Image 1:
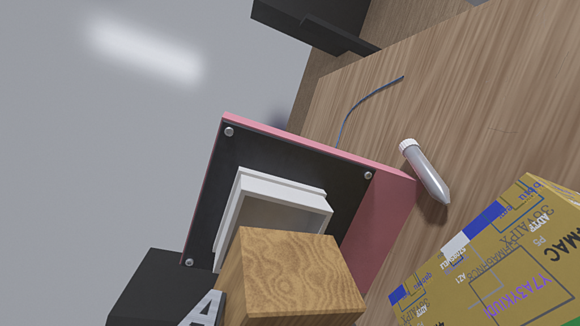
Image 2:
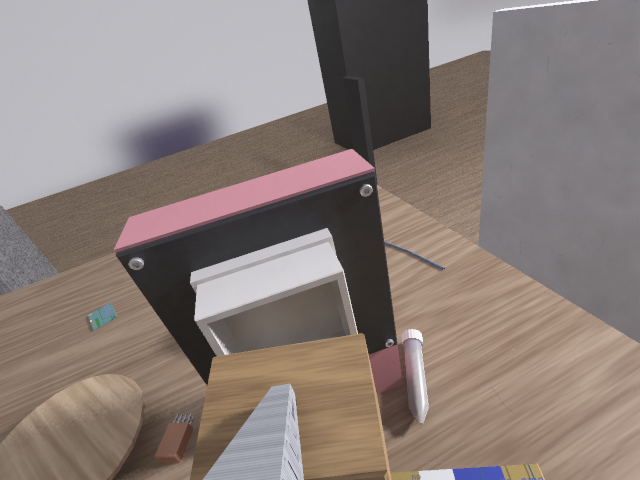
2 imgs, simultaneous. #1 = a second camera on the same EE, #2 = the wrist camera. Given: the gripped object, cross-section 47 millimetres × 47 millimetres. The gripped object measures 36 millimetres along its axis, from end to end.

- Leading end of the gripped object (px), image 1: (271, 262)
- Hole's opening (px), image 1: (273, 242)
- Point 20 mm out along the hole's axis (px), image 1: (278, 266)
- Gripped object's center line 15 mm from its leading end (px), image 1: (277, 291)
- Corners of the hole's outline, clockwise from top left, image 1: (245, 195), (327, 215), (297, 282), (219, 269)
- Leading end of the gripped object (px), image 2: (304, 377)
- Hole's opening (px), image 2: (290, 344)
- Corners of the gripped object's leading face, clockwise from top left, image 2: (217, 356), (361, 333), (374, 395), (262, 411)
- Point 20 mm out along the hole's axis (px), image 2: (300, 386)
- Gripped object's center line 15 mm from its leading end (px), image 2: (305, 423)
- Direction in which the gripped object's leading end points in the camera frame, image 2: [-0.05, -0.69, 0.72]
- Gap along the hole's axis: 20 mm
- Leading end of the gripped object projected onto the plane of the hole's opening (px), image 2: (293, 335)
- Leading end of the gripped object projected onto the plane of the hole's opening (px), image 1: (267, 237)
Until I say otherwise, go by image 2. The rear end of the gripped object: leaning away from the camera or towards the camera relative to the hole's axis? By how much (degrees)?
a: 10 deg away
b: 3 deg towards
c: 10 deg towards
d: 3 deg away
a
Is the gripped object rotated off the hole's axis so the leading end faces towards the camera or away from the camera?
Towards
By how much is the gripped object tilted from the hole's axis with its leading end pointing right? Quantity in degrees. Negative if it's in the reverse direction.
12
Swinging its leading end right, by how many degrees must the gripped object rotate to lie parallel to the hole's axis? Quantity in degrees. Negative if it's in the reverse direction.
-12
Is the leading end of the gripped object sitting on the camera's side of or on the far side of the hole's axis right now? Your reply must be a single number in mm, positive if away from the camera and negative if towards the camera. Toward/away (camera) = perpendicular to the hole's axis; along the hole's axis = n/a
-5
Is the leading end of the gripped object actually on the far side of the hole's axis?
No
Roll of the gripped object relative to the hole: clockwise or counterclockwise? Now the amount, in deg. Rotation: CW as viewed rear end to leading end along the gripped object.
1 deg counterclockwise
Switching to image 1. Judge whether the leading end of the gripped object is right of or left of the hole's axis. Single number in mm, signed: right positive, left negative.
-3
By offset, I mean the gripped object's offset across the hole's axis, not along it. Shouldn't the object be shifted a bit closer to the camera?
No
